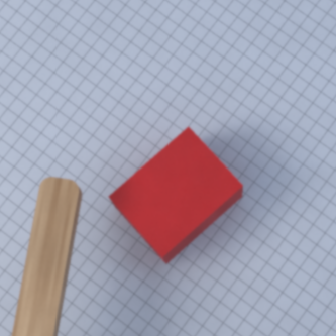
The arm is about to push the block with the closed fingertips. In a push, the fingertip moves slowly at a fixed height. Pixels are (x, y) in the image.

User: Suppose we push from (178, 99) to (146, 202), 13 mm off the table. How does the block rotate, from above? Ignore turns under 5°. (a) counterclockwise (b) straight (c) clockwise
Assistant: a
